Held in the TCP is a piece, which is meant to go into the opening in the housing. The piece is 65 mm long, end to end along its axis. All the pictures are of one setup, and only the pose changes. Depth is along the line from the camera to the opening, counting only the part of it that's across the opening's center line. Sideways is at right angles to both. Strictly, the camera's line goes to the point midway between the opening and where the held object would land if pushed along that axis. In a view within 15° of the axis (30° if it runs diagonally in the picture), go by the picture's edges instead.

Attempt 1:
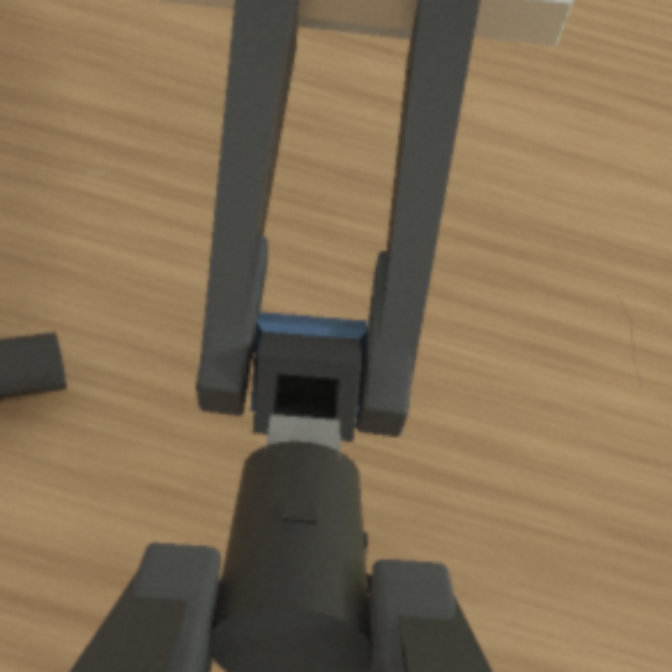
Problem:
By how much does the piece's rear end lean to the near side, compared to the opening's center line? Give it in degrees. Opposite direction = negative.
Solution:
0.0
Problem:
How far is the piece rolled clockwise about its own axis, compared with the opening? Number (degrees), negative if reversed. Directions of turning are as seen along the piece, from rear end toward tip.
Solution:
0.0
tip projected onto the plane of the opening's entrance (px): (305, 398)

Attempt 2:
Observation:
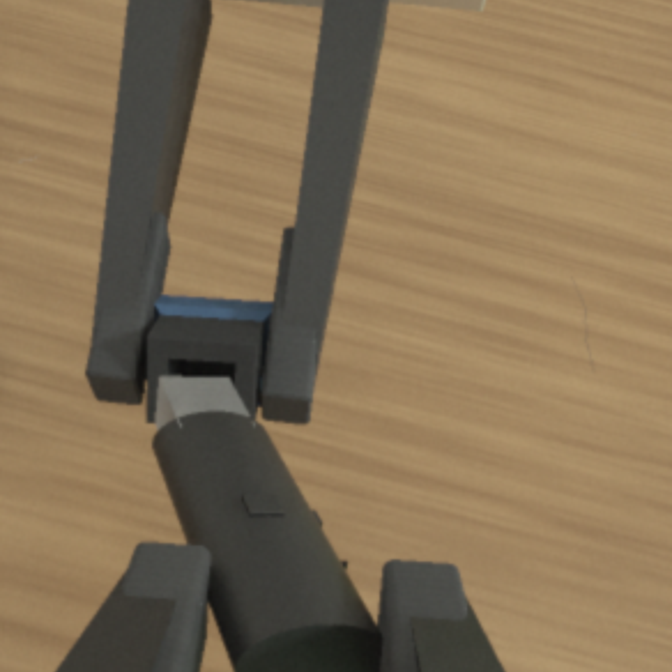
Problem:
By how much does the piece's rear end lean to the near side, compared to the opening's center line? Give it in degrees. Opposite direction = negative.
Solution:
-1.6
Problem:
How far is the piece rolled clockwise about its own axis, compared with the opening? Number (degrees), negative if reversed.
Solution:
+3.7
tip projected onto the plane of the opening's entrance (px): (200, 375)

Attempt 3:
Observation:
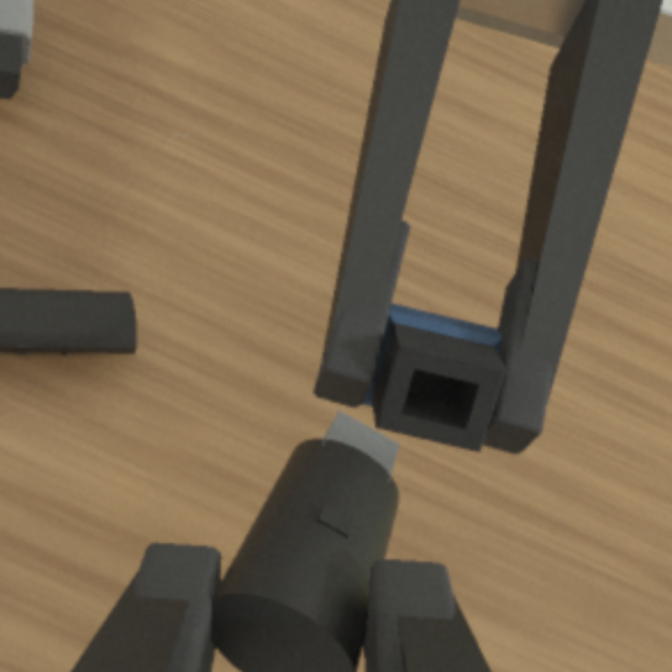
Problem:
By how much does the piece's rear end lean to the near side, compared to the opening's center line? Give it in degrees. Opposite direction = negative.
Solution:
+2.0
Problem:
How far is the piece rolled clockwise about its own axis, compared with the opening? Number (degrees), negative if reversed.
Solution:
+13.9
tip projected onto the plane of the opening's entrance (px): (356, 423)

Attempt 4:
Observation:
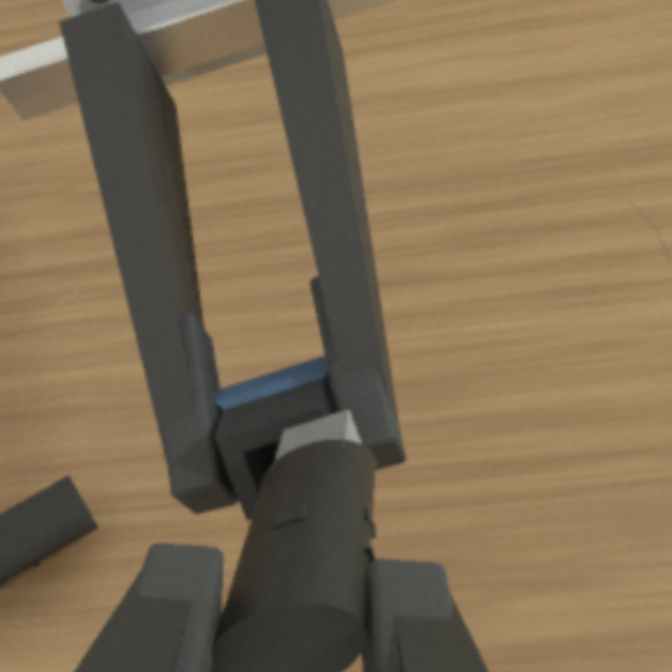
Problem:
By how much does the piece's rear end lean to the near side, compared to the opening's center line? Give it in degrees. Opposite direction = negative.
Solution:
-0.8
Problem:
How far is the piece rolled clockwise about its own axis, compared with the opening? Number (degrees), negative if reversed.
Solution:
-1.6
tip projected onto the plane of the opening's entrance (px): (324, 439)

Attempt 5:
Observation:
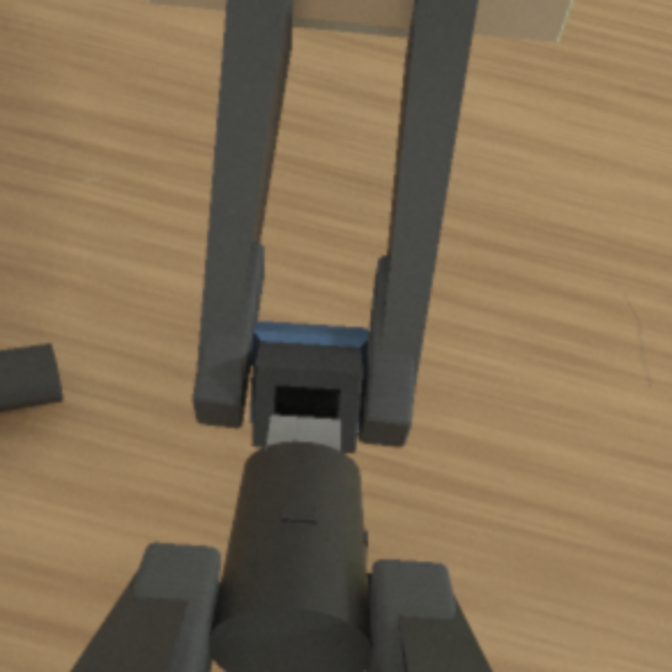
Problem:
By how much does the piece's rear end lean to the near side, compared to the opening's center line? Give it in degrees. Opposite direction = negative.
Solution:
0.0
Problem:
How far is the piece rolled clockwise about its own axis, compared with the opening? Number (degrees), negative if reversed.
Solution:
0.0
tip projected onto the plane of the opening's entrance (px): (306, 409)
